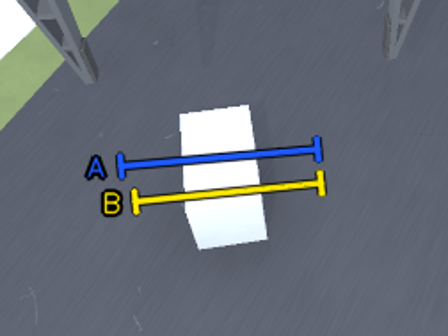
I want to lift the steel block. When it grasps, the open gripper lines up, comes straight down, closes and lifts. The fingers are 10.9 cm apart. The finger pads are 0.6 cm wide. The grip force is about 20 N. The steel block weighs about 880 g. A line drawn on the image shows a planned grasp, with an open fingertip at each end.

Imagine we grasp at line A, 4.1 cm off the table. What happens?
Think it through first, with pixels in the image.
Open fingertips: (121, 166) and (317, 149)
Way in: clear.
The fingers overlap it by 0.4 cm from their tips.
Width at the pads: 3.9 cm
Once gripped, the pads press on it head-on.
Weight: about 880 g
Center of mass: (223, 177), 0.2 cm horizontally from the middle of where it's gripped
The pads can hold that.
Answer: It's held firmly, and lifts cleanly.
